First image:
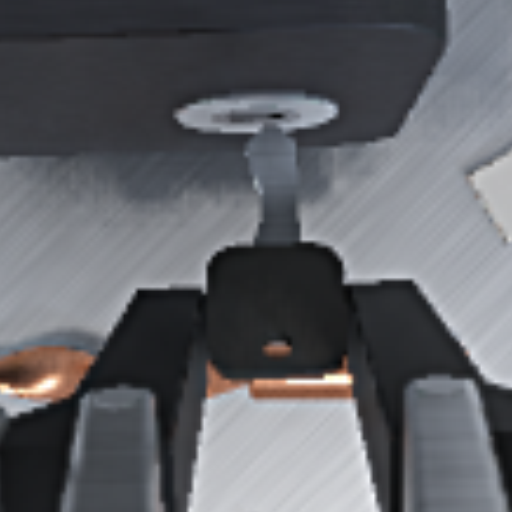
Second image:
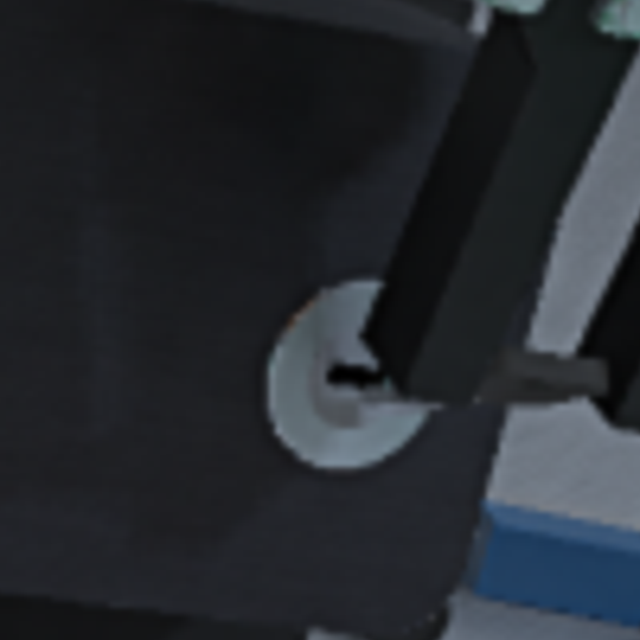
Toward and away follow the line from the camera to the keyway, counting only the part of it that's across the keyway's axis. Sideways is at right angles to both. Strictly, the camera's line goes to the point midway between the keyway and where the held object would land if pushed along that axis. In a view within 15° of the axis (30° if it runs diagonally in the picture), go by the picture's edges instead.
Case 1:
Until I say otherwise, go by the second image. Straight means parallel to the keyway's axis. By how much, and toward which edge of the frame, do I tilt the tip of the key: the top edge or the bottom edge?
22° toward the top edge
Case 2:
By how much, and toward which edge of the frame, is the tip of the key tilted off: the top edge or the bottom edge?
22° toward the bottom edge
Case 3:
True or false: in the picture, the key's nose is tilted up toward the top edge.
False
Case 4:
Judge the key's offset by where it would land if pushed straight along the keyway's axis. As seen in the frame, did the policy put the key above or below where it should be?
Below
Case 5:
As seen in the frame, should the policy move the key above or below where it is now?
Above
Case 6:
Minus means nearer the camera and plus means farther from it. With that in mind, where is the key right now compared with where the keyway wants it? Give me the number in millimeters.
+2.8 mm
